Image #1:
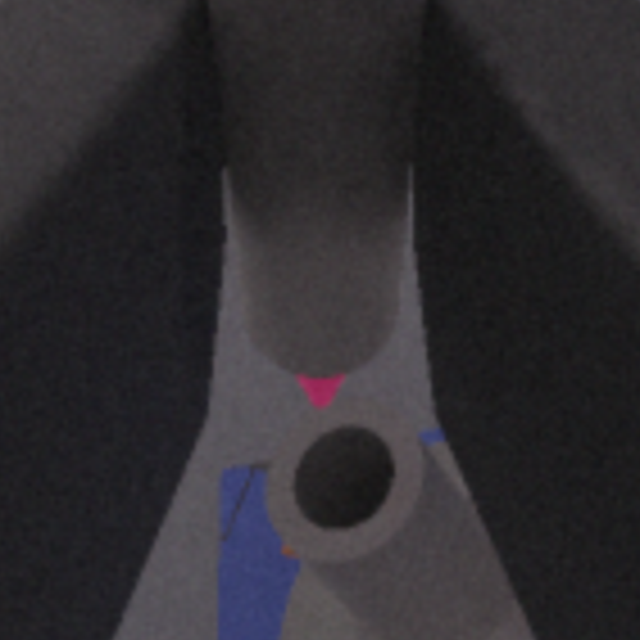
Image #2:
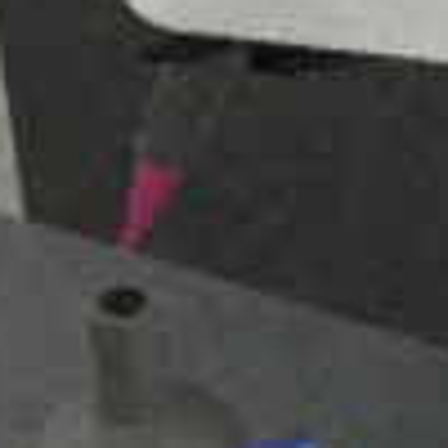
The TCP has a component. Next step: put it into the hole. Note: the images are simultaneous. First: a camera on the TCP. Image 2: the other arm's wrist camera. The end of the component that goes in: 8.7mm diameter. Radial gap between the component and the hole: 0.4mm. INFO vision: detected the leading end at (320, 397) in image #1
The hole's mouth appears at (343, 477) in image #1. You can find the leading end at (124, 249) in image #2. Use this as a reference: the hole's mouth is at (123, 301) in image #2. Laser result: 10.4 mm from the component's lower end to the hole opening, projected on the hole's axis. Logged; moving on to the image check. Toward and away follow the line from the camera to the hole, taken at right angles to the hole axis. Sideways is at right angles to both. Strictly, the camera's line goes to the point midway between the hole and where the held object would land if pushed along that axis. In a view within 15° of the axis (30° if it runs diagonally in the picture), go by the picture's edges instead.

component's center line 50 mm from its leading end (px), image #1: (318, 167)
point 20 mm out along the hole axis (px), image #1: (256, 372)
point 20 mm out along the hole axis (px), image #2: (113, 216)
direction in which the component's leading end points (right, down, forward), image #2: [-0.33, 0.79, 0.52]
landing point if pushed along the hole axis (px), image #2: (129, 292)
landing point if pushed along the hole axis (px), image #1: (363, 450)

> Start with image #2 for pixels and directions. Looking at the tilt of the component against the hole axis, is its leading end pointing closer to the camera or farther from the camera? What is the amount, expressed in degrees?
farther, 7 deg

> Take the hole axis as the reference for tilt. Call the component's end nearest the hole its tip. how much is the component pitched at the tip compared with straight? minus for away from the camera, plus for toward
-7°

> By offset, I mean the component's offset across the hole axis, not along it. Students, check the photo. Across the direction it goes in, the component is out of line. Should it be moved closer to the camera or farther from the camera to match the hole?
Closer

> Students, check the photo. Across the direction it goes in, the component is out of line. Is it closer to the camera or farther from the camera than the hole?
Farther

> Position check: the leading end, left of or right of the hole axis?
right

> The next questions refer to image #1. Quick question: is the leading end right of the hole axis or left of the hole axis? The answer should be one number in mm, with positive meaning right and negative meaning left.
+2.8

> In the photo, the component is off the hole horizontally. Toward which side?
The right side
